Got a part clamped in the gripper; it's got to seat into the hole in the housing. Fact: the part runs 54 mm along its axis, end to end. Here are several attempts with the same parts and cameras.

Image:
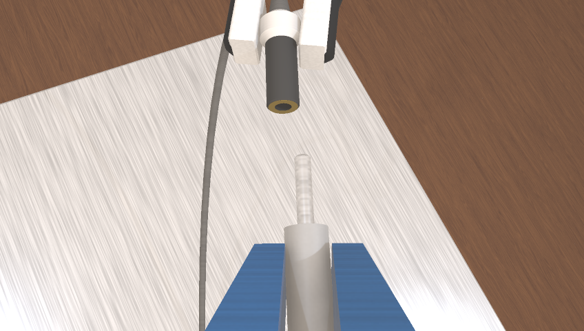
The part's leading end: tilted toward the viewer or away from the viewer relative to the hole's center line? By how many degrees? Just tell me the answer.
Toward, 2 deg

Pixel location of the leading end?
[302, 155]

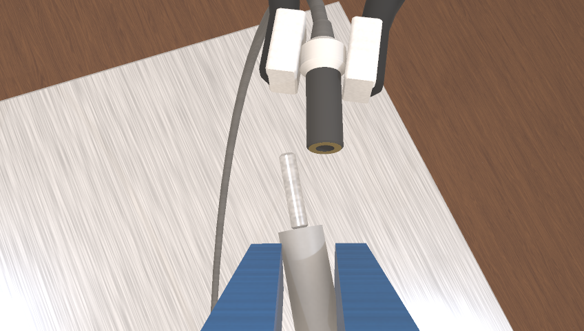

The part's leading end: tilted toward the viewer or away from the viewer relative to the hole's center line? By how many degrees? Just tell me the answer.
Toward, 9 deg

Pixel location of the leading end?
[286, 153]
